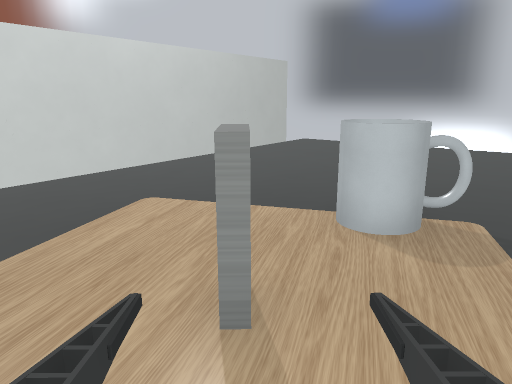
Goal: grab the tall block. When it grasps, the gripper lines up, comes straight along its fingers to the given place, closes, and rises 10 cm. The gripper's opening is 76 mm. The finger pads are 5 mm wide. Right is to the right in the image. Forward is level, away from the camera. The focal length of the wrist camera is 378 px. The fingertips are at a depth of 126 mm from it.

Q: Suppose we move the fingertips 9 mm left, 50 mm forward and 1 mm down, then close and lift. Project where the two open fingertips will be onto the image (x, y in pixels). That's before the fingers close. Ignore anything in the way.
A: (155, 246) and (319, 245)

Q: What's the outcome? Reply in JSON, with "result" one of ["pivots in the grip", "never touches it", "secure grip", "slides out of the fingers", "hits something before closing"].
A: {"result": "never touches it"}
